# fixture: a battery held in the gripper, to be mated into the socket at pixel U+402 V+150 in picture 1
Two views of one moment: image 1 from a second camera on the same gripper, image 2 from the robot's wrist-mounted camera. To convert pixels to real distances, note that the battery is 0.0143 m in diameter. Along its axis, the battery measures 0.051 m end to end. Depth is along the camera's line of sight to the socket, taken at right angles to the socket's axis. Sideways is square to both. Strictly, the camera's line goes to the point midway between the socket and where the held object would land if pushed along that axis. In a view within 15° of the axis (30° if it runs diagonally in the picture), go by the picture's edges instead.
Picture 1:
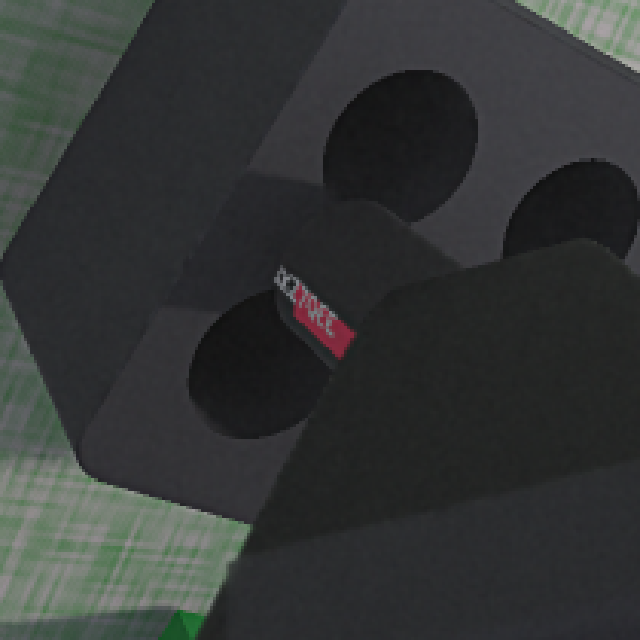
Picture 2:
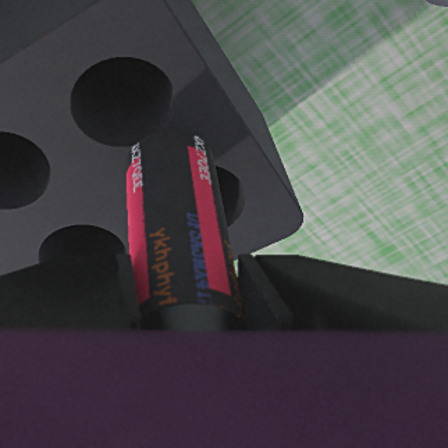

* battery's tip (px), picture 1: [338, 268]
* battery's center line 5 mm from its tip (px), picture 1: [368, 293]
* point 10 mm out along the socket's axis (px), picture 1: [455, 201]
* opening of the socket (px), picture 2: [197, 202]
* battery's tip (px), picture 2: [169, 161]
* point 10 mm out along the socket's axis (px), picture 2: [205, 242]
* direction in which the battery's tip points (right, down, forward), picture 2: [0.02, -0.65, 0.76]
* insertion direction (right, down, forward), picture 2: [0.01, -0.55, 0.83]
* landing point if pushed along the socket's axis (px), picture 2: [167, 152]
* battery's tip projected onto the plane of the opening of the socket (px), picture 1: [326, 254]
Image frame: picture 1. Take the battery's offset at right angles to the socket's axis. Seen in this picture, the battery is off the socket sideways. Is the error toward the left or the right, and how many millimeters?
Toward the left, 12 mm
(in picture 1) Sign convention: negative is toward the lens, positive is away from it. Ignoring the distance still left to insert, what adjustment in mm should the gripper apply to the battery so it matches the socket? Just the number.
-3
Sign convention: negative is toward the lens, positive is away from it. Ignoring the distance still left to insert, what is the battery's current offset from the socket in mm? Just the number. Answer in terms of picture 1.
3
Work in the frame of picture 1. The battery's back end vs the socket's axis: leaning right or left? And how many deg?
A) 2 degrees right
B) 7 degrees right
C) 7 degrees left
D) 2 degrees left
B
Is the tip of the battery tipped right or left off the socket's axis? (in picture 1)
left
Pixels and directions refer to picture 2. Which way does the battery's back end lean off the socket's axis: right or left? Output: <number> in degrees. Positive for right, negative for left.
-2
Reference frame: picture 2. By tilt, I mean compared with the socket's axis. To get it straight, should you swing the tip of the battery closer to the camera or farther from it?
farther
